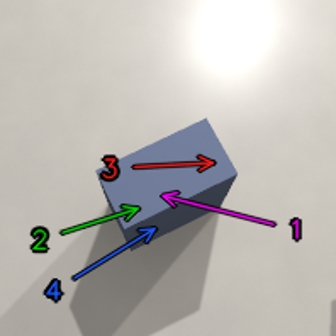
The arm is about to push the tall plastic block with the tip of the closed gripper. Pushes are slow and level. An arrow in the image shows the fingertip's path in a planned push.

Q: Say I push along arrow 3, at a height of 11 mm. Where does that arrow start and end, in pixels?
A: From (133, 167) to (212, 162)

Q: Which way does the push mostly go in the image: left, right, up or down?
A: right

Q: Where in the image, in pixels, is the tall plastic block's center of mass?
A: (165, 190)

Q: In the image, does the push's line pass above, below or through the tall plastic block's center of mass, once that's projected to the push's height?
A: Above it

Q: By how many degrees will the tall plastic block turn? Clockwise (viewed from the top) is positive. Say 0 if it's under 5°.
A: 19
